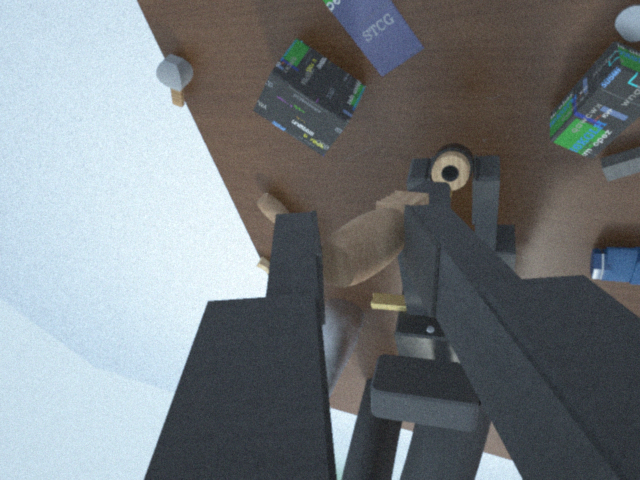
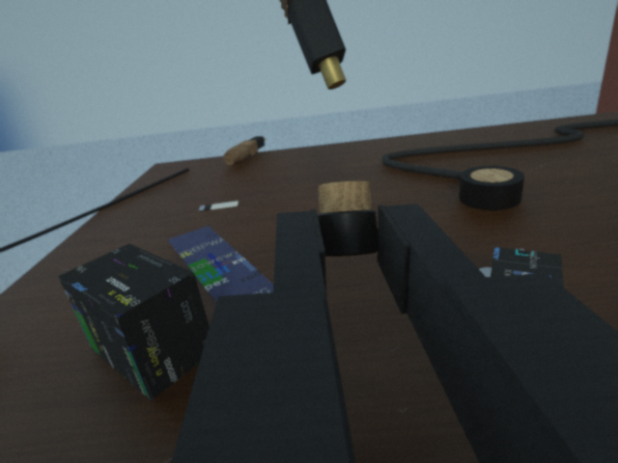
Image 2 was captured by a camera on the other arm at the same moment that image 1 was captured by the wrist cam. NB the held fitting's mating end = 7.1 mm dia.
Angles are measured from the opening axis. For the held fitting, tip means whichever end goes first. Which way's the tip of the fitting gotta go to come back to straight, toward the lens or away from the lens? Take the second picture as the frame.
Toward
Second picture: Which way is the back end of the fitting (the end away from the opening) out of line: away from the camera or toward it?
Toward it
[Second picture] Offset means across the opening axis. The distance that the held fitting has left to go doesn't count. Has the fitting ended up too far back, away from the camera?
Yes
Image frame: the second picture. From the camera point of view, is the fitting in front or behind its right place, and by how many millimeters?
Behind, 1.6 mm
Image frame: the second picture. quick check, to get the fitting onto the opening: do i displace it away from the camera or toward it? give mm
toward the camera, 1.6 mm
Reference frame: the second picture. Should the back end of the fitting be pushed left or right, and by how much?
Right, 18°
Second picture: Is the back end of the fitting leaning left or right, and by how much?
Left, 18°
